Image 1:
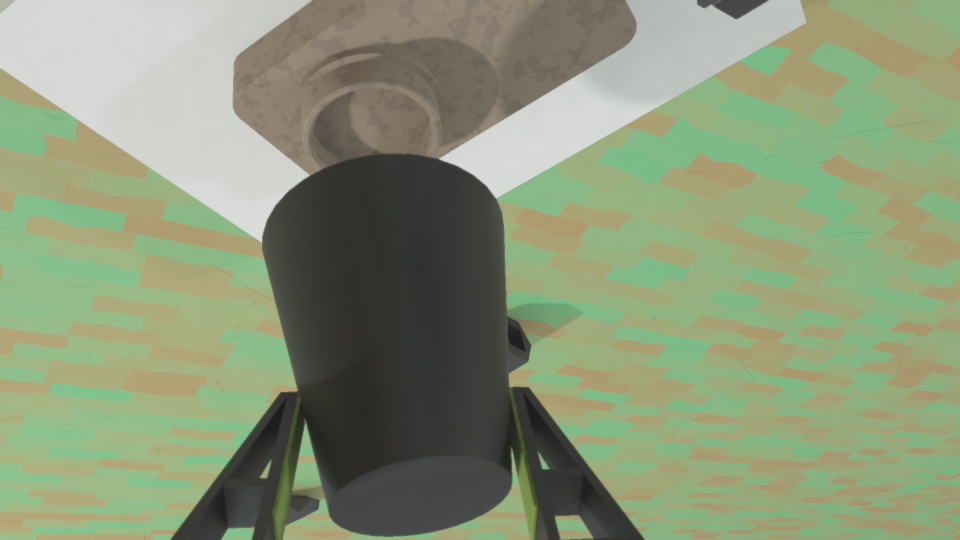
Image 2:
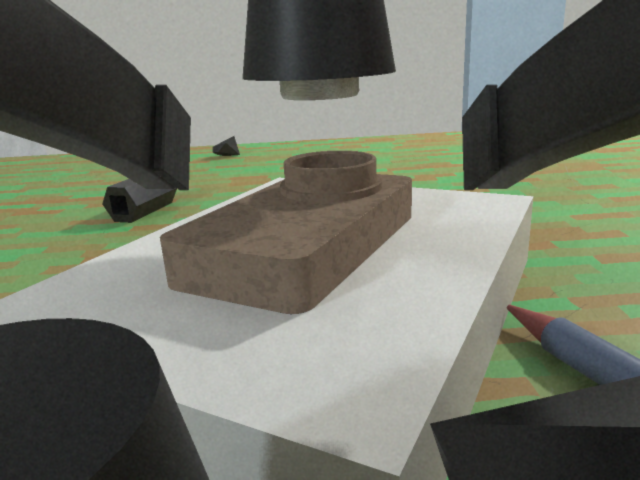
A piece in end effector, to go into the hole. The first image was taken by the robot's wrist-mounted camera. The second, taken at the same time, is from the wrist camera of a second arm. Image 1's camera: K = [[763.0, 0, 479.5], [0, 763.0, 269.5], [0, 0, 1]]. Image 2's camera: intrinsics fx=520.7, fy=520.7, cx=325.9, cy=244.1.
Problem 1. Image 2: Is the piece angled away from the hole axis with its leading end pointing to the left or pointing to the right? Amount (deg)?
0°

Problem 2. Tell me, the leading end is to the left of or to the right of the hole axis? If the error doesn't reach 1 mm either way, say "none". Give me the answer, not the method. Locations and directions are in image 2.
left

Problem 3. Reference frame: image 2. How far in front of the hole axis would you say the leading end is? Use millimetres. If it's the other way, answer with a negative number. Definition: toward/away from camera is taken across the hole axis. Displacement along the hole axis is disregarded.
-5

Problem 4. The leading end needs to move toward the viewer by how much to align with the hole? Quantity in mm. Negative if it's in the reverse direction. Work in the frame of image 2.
5
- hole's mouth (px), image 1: (373, 139)
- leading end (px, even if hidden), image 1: (383, 220)
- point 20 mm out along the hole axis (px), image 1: (381, 194)
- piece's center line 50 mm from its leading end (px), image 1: (407, 394)
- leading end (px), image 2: (320, 96)
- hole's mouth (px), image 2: (329, 159)
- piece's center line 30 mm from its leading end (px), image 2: (316, 11)
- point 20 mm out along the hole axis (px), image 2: (327, 106)
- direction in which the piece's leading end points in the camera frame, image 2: [0.05, 0.93, 0.36]
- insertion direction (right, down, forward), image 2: [0.05, 0.93, 0.35]
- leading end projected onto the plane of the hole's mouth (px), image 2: (323, 156)
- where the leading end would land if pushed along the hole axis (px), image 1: (374, 156)
